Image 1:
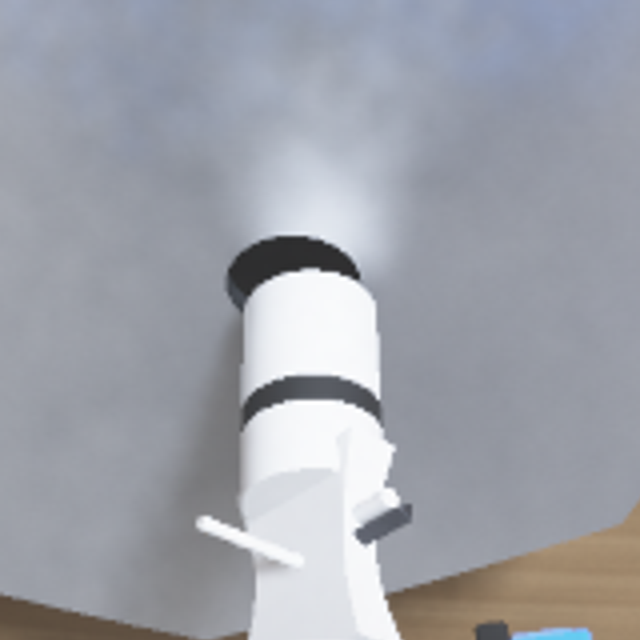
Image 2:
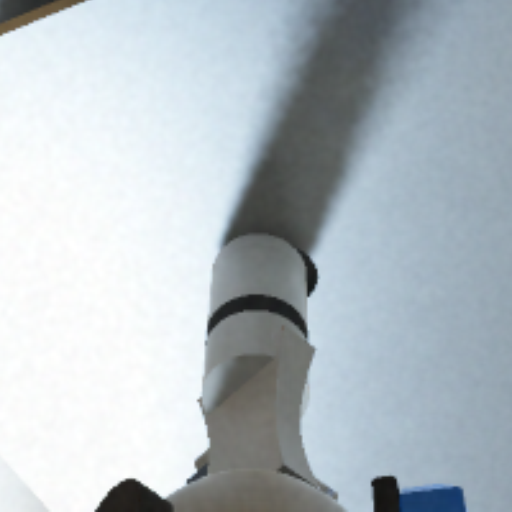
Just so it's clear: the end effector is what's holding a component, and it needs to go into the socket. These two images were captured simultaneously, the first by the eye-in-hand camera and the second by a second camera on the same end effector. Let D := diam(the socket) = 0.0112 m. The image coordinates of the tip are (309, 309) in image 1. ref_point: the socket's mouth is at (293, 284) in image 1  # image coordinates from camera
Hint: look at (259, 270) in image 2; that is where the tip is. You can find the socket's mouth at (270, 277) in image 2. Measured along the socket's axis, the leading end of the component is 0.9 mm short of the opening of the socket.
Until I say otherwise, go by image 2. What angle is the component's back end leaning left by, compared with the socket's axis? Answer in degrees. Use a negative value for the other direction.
+1
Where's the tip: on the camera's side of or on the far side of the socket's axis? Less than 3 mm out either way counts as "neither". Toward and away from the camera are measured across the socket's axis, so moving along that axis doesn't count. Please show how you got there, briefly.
Image 2: tip at (259, 270), socket at (270, 277)
Image 1: tip at (309, 309), socket at (293, 284)
Let g be the gap along the axis, d the offset away from image 2's camera, and s the offset to the right in image 2
s ≈ -1.3 mm
In image 2 it looks -0.7 mm out along the axis: 0.74 g + 0.67 d = -0.7
In image 1 it looks 2.0 mm out along the axis: 0.7 g - 0.72 d + 0.03 s = 2.0
Solving: g = 0.9 mm, d = -2.0 mm
So: neither
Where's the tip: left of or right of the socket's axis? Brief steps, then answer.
Tip at (259, 270), socket at (270, 277)
Gap along the axis ≈ 0.9 mm
Pushed straight in, it lands at (258, 264)
Its miss has a component of 11.3 px left
Scale that way ≈ 8.59 px/mm
Offset = 11.3 / 8.59 = 1.3 mm
So: Left
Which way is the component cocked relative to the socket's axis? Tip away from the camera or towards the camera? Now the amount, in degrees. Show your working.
If it were straight, the component would be seen about 47° from end-on
It's seen about 39° from end-on
Its back end leans 47 - 39 = 8° towards the camera, so its tip points away from the camera
So: Away, 8°
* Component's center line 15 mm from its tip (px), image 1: (312, 461)
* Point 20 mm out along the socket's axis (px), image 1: (289, 469)
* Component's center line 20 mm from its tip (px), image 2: (255, 404)
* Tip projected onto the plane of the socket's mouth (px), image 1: (309, 301)
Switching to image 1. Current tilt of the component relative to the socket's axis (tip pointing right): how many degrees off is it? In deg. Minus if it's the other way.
-1
